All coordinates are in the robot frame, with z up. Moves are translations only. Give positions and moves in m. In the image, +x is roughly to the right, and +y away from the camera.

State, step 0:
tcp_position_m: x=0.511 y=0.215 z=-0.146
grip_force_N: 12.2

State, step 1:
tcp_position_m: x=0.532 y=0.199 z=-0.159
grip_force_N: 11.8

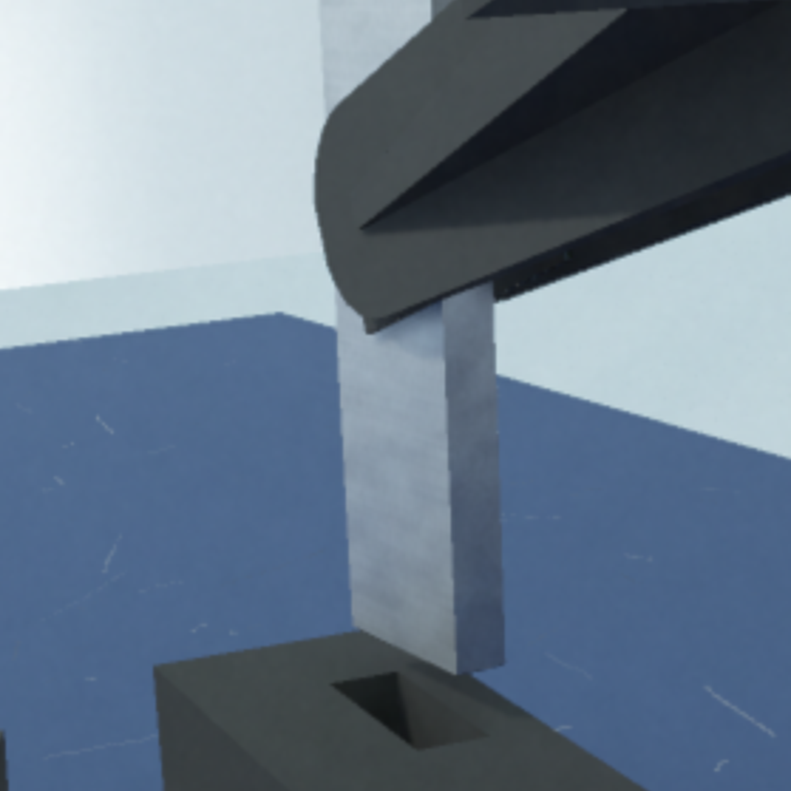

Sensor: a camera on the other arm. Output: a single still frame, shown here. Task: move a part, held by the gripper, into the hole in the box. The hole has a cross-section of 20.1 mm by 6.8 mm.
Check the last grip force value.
11.8 N
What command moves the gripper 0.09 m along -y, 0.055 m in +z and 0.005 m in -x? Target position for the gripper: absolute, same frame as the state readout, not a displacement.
x=0.527 y=0.109 z=-0.104
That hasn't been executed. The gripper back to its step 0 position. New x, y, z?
x=0.511 y=0.215 z=-0.146
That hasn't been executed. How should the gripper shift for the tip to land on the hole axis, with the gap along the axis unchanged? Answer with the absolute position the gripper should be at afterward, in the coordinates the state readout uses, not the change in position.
x=0.530 y=0.193 z=-0.159
